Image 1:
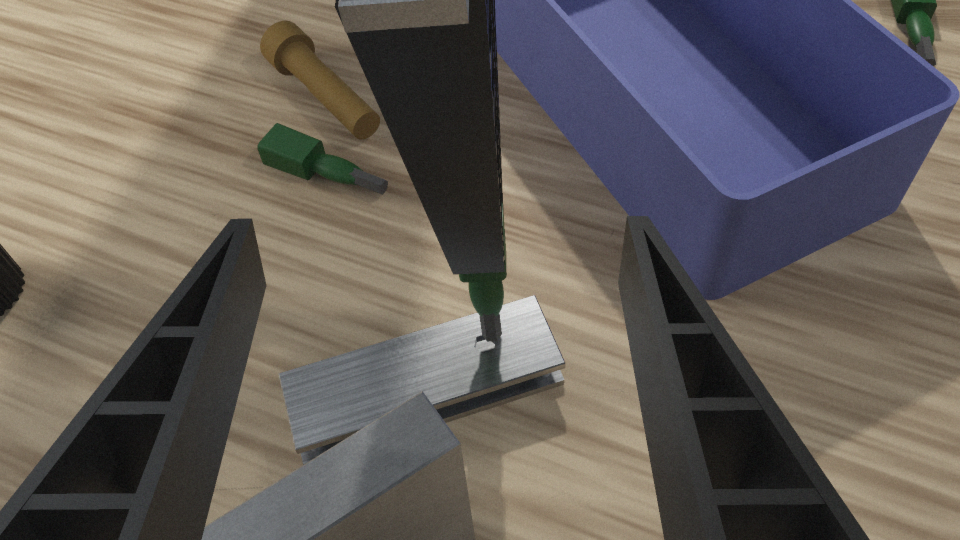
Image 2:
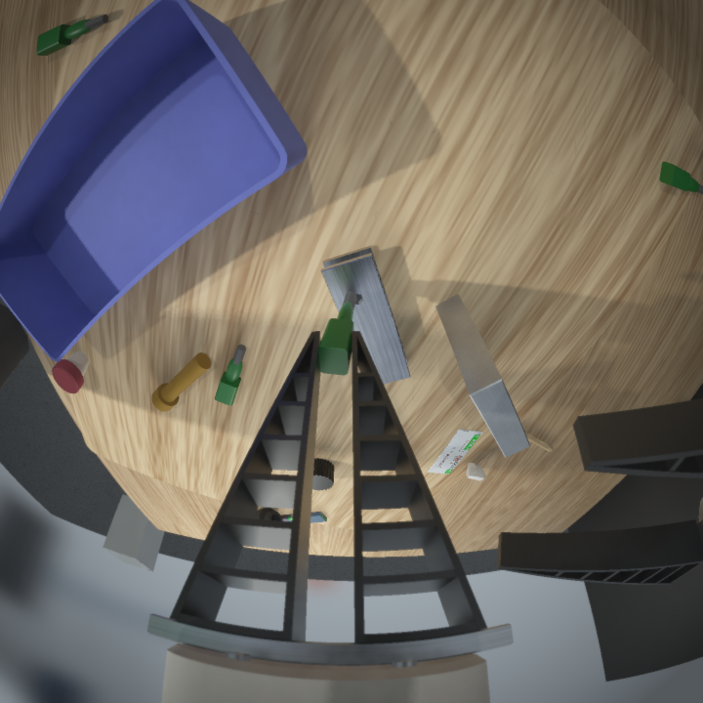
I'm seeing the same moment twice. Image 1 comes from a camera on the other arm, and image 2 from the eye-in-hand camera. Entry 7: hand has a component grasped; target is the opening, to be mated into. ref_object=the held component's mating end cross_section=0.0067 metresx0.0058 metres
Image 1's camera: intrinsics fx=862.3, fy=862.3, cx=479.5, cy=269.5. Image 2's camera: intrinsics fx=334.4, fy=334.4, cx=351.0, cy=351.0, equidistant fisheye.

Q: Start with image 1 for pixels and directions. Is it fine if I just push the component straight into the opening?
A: Not yet. Swing the component's rear end 2.3° right and 8.3° to the near side, pivoting on its tip. Roll it 18.9° counterclockwise, as seen from its rear end. Move the component 3 mm left and 3 mm to the near side. Then slide it straight in.
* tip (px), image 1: (492, 335)
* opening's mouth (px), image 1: (485, 343)
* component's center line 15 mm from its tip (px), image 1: (488, 306)
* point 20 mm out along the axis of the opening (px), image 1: (482, 311)
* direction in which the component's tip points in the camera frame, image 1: [0.09, 0.68, 0.73]
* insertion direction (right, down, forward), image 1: [0.04, 0.57, 0.82]
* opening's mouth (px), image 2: (356, 299)
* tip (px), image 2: (351, 295)
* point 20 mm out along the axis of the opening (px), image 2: (356, 317)
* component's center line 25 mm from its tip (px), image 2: (344, 321)
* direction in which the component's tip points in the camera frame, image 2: [0.14, -0.64, 0.75]
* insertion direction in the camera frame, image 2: [0.00, -0.61, 0.79]
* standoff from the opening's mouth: 1 mm
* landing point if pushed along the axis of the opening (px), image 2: (351, 295)
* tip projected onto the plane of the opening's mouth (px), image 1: (492, 335)
